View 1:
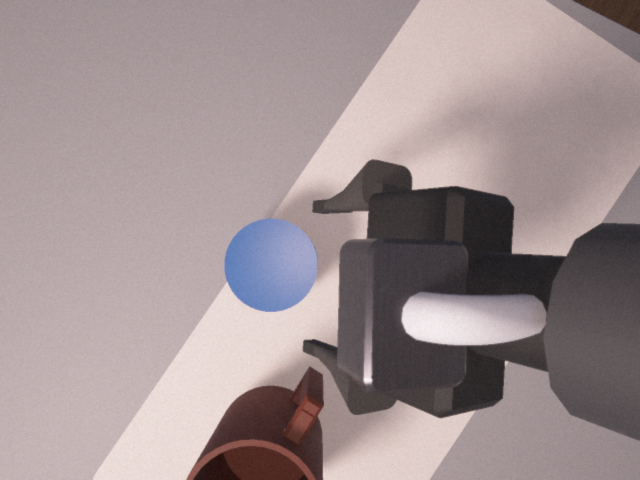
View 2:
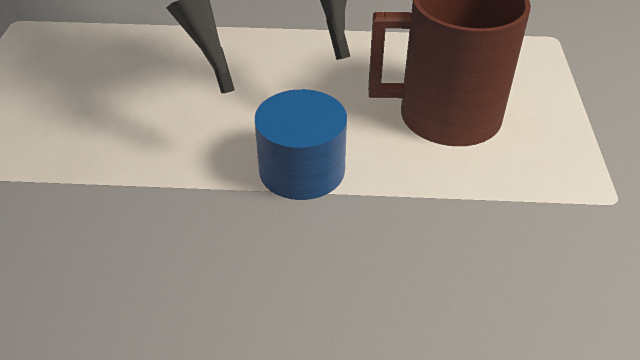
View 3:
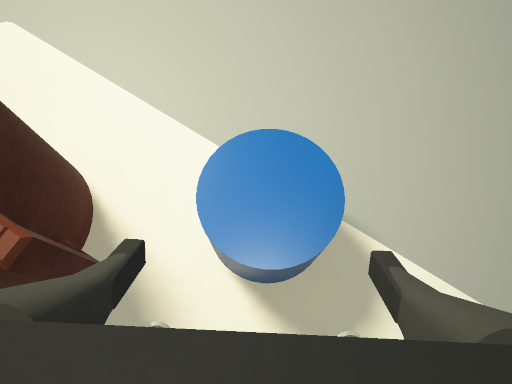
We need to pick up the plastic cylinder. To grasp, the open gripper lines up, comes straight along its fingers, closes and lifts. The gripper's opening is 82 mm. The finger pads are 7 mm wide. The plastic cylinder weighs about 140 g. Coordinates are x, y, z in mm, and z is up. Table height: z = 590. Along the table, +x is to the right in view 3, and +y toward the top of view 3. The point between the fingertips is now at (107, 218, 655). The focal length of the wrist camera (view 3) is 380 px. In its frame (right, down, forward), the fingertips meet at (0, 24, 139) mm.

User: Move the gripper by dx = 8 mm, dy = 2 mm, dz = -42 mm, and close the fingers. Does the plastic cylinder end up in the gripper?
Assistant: No.

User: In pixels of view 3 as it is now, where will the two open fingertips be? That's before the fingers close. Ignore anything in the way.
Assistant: (187, 263) and (360, 272)

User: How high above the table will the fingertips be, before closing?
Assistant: 23 mm

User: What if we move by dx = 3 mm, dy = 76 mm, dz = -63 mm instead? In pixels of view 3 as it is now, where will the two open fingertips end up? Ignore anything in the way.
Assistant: (192, 143) and (330, 150)

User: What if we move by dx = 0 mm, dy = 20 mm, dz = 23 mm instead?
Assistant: (133, 180) and (382, 191)

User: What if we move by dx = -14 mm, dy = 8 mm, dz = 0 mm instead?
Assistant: (109, 230) and (328, 240)

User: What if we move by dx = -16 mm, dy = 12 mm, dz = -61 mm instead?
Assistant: (148, 250) and (303, 258)

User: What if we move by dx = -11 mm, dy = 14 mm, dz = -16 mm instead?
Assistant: (134, 226) and (329, 235)

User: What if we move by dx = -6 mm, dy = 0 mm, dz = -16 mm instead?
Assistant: (141, 259) and (342, 268)

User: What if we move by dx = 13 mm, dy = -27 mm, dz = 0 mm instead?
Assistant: (177, 329) and (416, 341)
